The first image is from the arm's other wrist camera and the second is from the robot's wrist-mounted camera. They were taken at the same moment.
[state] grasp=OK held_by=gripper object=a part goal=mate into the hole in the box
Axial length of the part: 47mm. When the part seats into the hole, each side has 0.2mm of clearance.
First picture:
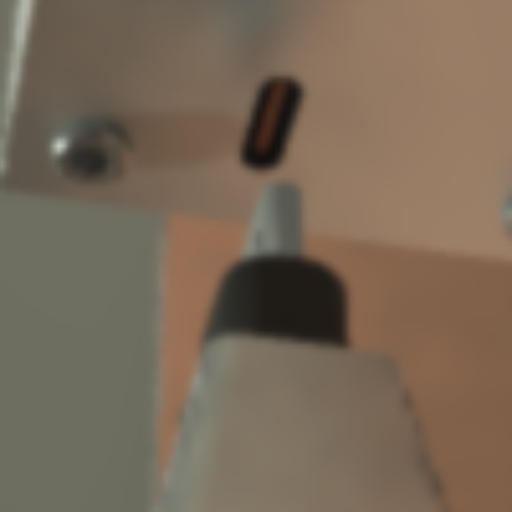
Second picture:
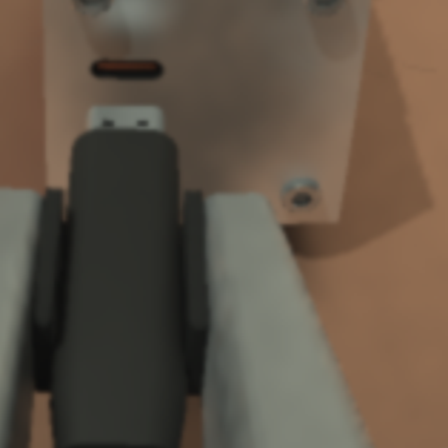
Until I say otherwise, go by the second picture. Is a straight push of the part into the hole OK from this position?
Yes. It's lined up and straight, so slide it straight in.
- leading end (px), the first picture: [271, 224]
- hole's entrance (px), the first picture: [271, 124]
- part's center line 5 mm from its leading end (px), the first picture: [272, 286]
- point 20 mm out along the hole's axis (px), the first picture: [274, 373]
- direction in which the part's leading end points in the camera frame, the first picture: [0.00, -0.68, 0.73]
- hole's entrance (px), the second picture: [127, 70]
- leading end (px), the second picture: [125, 113]
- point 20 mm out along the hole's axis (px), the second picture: [124, 182]
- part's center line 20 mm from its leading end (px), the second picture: [122, 238]
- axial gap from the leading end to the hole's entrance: 8 mm
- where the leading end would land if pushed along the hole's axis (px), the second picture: [126, 69]
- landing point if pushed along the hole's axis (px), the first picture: [270, 125]
